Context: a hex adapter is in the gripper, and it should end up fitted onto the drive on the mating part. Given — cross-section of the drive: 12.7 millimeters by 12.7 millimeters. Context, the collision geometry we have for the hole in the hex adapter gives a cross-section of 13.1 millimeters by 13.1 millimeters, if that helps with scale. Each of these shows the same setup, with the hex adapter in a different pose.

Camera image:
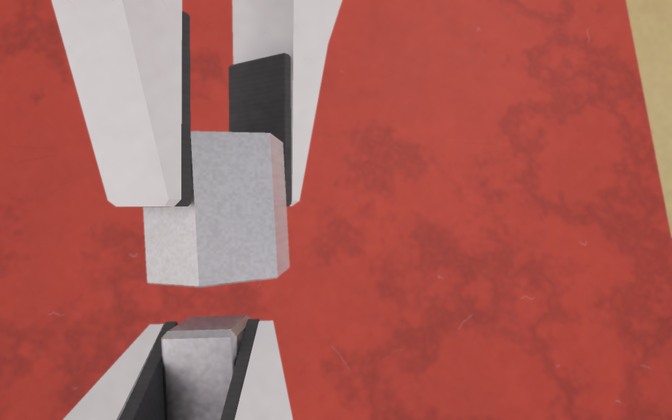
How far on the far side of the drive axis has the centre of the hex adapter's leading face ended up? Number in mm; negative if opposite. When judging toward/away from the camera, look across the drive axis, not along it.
10.8

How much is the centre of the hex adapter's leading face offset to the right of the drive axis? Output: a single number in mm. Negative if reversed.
2.9

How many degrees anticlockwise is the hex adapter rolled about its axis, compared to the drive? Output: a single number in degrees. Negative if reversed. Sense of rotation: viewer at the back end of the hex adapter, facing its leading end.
0

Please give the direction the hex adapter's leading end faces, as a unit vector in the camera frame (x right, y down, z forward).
[0.05, 1.00, 0.01]

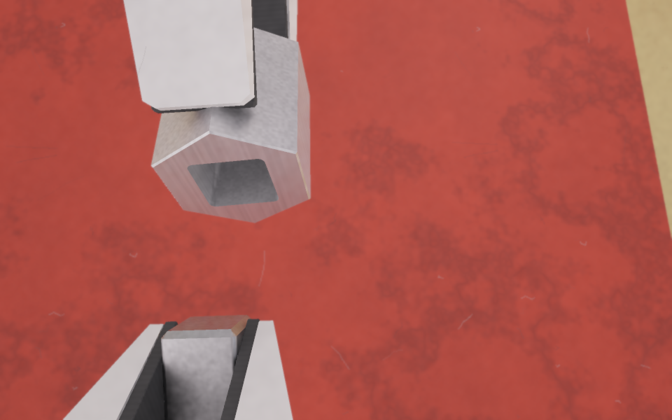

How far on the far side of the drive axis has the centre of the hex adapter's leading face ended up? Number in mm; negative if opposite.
-1.3

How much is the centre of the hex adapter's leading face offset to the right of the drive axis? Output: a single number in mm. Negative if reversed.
5.5

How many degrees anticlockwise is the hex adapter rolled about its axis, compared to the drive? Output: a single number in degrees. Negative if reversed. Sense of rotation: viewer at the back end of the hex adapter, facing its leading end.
-1

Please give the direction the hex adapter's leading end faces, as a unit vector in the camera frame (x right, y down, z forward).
[0.03, 0.85, -0.52]

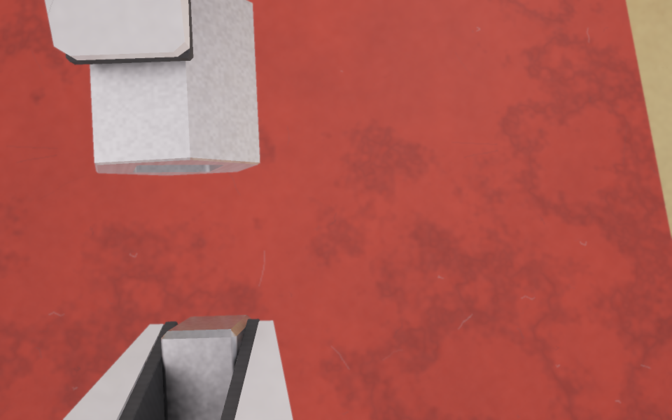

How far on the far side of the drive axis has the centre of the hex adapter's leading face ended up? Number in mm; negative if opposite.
-3.0

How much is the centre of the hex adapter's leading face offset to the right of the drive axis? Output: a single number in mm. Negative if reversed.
-4.1

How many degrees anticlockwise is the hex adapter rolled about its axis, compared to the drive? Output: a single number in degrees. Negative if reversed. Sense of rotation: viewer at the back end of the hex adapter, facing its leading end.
29

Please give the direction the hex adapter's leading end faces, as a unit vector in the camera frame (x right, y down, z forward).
[0.05, 1.00, 0.00]

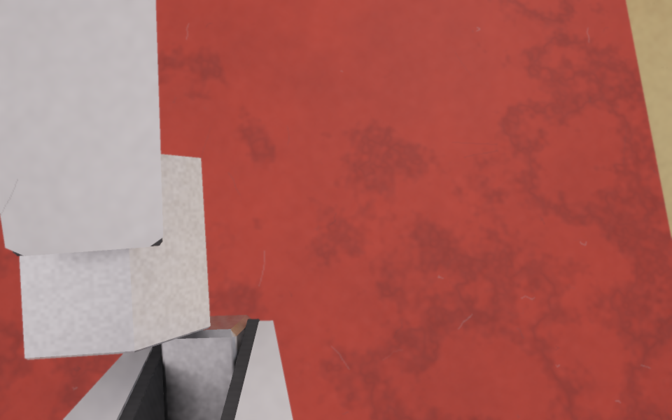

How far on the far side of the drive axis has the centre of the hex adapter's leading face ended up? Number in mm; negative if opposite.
-5.5

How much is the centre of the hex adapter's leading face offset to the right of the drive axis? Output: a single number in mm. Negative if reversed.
-14.1

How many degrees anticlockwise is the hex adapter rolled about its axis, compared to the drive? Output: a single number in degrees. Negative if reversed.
35

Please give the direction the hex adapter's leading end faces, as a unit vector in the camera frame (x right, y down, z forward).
[0.06, 1.00, -0.01]

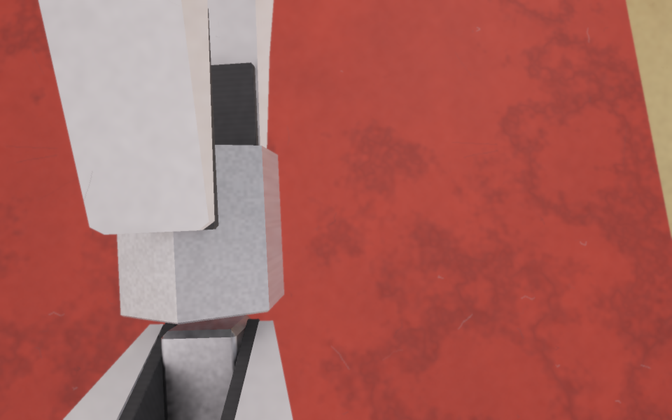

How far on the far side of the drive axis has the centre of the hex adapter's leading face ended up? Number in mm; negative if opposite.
0.0

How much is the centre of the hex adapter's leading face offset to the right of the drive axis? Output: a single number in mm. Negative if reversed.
0.0

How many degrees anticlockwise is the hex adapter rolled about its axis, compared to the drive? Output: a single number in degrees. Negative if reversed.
0

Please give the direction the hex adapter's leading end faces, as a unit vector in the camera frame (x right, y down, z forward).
[0.05, 1.00, 0.00]

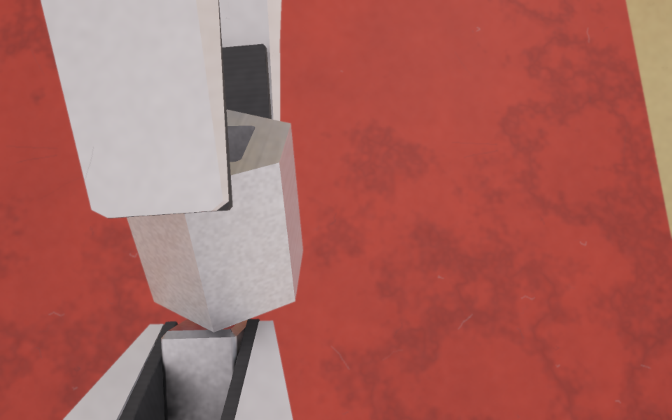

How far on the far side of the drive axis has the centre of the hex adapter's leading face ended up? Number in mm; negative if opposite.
2.8

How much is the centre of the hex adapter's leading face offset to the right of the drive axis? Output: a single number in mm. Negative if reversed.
4.5

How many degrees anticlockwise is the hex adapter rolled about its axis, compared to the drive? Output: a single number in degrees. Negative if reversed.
0

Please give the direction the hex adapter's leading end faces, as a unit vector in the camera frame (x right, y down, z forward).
[0.04, 0.84, 0.54]
